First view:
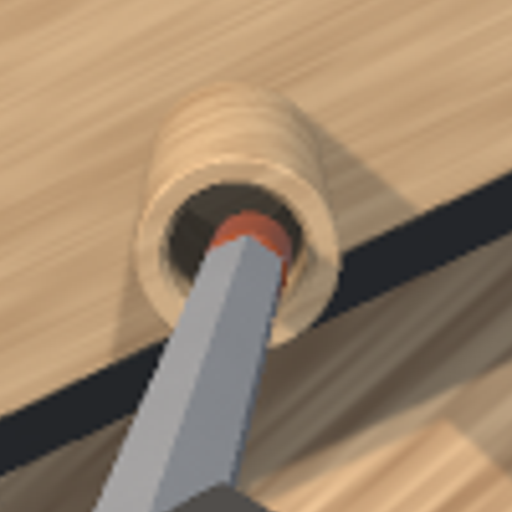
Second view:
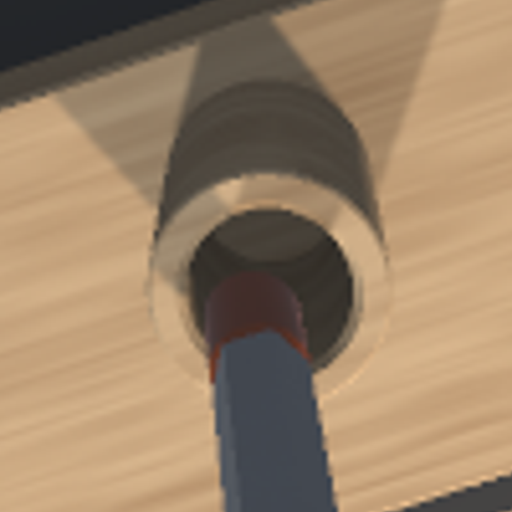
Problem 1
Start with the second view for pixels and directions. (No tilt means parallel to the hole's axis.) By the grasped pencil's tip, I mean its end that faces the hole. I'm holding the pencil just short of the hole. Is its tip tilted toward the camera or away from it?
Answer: Toward the camera.
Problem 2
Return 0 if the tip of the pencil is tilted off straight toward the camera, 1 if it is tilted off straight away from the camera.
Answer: 0
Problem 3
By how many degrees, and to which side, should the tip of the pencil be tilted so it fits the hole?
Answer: 4° to the right
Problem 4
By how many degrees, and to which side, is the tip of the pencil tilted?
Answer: 4° to the left
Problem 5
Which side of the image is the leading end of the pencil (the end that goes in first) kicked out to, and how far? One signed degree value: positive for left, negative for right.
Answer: 4°
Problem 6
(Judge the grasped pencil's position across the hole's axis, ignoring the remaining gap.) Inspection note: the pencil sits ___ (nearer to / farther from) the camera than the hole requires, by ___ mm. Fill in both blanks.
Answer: Farther from, 1.2 mm
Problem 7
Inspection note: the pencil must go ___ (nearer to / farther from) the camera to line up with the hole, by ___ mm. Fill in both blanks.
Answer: Nearer to, 1.2 mm
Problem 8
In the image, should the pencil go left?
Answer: No
